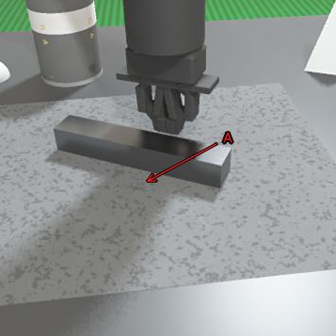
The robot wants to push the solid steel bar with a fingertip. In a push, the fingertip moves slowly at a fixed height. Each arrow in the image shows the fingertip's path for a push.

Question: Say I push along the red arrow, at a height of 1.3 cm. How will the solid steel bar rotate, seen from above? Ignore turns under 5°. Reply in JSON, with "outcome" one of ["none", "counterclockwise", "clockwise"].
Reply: {"outcome": "clockwise"}
